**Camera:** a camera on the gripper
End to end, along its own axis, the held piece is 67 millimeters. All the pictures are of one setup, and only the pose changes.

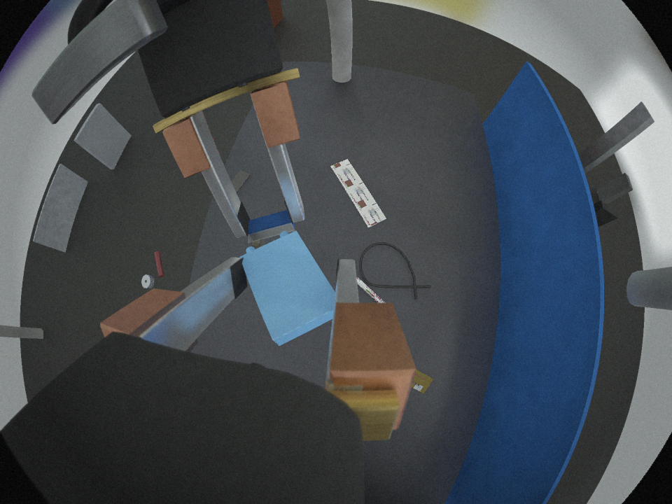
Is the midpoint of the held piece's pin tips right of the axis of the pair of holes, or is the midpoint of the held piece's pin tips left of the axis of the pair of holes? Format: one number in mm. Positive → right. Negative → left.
-3.7
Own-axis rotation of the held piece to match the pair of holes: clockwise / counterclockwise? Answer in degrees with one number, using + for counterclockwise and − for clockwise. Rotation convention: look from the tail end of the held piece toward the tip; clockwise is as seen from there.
+6
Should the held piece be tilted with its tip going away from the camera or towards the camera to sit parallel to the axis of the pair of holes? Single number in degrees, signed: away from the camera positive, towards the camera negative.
-7
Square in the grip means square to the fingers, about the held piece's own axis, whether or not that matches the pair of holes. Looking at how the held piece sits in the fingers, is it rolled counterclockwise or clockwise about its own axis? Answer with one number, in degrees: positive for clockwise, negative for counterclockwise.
-1

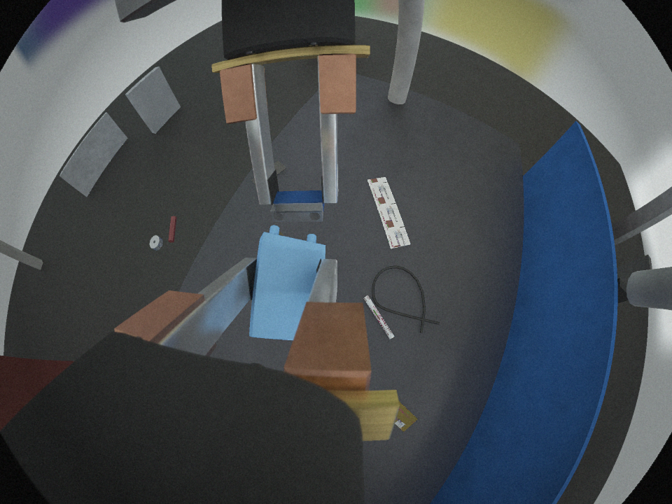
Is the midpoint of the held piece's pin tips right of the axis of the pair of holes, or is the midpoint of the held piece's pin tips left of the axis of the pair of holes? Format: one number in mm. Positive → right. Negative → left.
+0.6
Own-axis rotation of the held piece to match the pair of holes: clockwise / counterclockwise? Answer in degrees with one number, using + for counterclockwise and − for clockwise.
+30
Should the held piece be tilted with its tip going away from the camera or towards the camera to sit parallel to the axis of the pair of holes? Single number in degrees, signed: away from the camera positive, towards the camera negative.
+18
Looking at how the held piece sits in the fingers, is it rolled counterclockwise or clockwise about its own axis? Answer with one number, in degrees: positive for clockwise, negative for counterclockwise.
+30

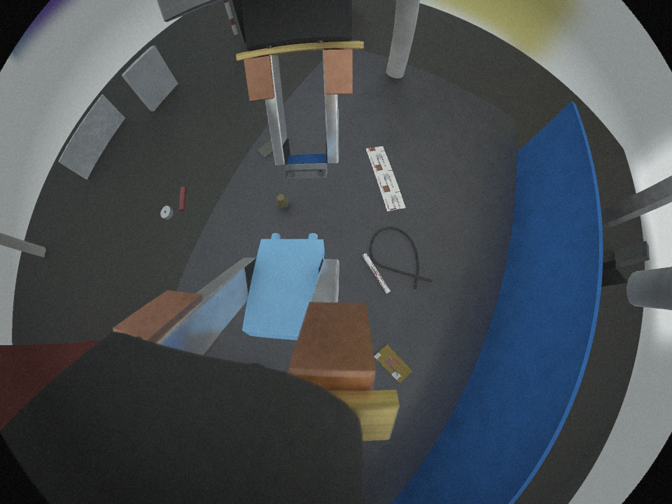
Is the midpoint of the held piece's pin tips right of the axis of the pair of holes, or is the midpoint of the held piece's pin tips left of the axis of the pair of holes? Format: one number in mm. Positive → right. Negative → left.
0.0
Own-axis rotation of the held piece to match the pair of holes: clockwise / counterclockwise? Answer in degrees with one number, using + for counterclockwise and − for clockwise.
0
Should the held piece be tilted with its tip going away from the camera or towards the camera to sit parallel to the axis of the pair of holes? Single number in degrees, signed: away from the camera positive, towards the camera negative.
0
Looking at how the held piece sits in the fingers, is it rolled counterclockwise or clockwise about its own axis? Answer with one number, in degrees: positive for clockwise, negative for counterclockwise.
0

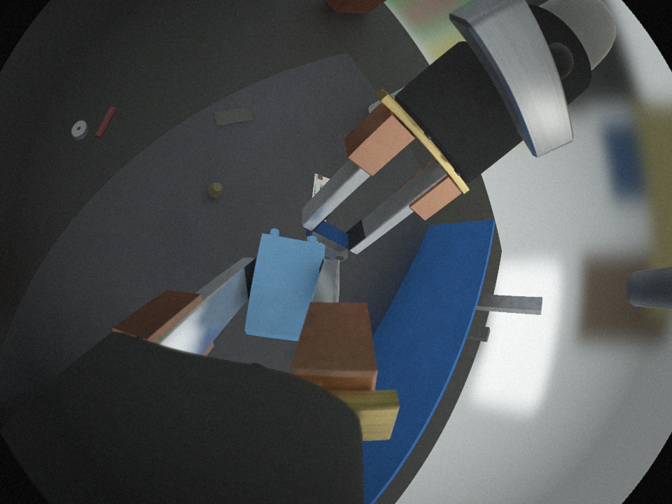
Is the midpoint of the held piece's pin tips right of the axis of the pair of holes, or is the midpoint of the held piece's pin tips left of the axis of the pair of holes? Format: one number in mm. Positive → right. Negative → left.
-24.2
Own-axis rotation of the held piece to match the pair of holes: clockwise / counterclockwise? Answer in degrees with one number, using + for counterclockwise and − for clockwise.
-23
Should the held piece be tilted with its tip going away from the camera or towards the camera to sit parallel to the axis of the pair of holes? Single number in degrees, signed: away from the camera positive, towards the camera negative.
+2
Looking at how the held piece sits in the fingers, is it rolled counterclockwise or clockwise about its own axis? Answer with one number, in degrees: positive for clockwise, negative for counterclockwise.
+20
